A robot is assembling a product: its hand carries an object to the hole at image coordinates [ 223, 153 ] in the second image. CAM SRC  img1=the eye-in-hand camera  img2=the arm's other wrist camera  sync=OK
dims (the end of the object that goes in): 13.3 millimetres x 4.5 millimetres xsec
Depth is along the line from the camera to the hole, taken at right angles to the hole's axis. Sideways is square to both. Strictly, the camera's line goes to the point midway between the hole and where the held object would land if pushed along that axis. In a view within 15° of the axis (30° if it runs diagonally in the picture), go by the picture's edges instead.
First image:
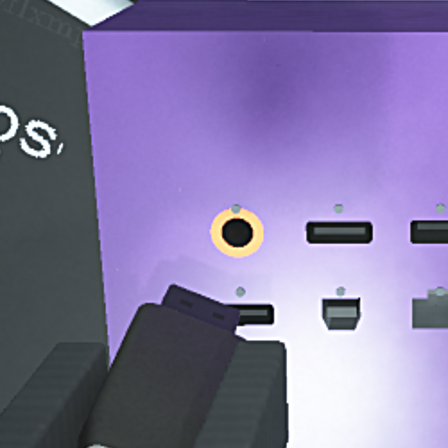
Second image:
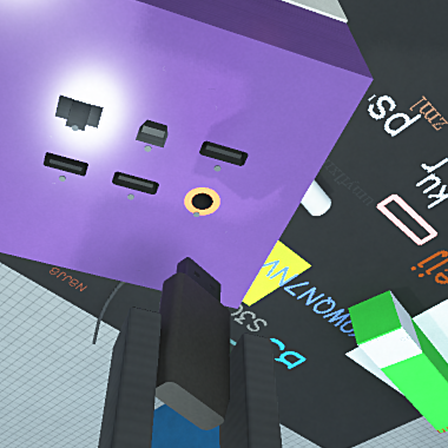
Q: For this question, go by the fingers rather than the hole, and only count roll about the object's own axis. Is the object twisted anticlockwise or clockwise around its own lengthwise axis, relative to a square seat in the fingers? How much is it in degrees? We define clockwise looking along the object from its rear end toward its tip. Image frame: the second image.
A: 28° clockwise
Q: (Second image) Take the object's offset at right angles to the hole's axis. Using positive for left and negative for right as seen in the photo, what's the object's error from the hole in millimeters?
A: +7.4 mm
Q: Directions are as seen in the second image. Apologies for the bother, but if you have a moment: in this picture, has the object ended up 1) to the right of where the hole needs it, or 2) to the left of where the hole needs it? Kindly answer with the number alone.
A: 2
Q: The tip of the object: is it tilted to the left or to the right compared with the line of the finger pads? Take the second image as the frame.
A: Right
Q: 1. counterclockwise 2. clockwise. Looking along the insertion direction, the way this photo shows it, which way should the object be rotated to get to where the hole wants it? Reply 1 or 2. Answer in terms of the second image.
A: 1
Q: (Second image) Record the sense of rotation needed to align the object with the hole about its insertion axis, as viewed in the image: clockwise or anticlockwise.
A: anticlockwise
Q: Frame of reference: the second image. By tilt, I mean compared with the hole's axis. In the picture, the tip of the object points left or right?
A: right
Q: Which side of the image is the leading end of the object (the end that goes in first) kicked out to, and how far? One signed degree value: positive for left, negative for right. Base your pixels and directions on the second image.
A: -3°
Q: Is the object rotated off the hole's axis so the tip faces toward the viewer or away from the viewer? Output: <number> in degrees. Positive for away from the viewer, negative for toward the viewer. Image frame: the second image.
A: 5
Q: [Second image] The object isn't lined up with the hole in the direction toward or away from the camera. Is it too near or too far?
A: Too far
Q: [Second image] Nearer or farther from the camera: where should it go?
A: nearer
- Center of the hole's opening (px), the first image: (241, 314)
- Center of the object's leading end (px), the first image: (201, 306)
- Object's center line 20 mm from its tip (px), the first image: (177, 379)
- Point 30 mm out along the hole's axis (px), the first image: (204, 401)
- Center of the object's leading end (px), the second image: (199, 274)
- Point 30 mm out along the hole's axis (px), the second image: (227, 223)
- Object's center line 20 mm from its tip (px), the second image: (194, 331)
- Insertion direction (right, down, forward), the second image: [0.02, -0.62, 0.79]
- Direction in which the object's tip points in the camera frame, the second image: [0.07, -0.55, 0.83]
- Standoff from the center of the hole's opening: 3.05 cm
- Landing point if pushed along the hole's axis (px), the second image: (199, 201)
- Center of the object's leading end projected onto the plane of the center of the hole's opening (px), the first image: (240, 231)
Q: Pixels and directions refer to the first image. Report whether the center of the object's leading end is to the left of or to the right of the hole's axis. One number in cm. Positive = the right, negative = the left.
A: -0.76
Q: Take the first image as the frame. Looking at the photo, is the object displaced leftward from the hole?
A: Yes
